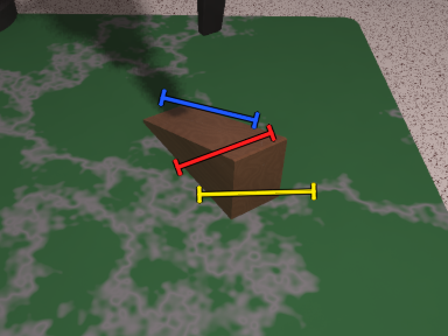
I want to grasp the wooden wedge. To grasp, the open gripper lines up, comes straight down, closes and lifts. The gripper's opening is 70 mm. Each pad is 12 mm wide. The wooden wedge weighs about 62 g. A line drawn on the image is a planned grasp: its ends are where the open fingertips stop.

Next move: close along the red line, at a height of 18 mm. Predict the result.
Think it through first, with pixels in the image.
Open fingertips: [177, 167] and [271, 132]
Way in: clear.
The fingers overlap it by 17 mm from their tips.
Width at the pads: 36 mm
Once gripped, the pads press on it head-on.
Weight: about 62 g
Center of mass: [220, 152], 1 mm horizontally from the middle of where it's gripped
The pads can hold that.
Answer: It's held firmly, and lifts cleanly.
